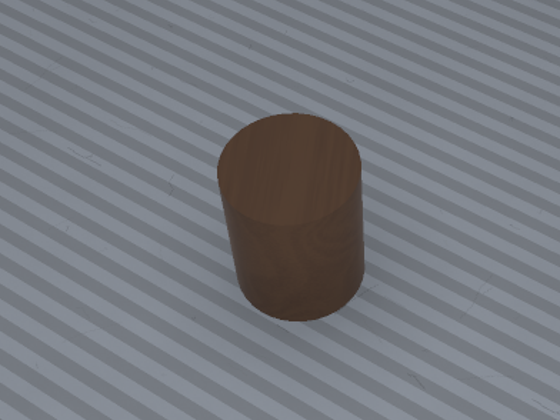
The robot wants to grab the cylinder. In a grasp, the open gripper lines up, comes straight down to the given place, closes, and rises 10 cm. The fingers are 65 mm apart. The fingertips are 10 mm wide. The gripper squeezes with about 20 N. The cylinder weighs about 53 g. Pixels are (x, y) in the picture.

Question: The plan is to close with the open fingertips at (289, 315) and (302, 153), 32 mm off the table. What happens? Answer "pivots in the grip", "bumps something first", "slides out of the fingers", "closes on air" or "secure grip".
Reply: secure grip
